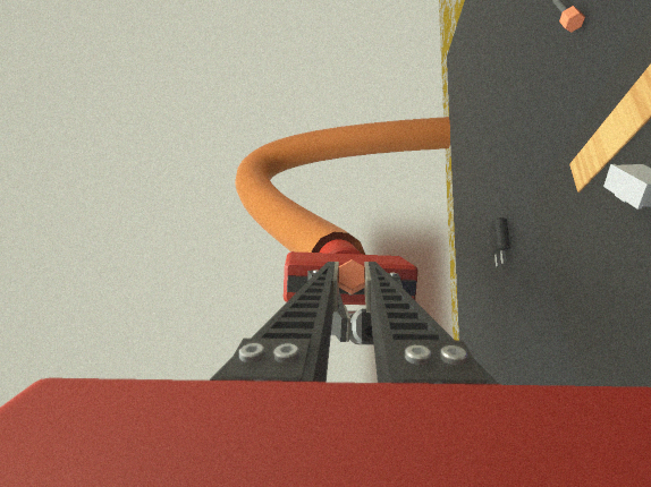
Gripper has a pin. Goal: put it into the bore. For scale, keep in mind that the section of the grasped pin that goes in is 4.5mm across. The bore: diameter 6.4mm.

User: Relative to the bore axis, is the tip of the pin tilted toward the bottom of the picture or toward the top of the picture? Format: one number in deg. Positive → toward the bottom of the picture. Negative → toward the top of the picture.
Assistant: 1
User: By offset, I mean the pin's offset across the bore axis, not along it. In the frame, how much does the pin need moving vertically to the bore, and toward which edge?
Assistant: 23 mm, toward the bottom edge
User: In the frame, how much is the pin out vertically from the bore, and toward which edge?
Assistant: 23 mm, toward the top edge
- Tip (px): x=351, y=291
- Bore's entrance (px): x=370, y=331
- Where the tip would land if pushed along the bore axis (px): x=351, y=291
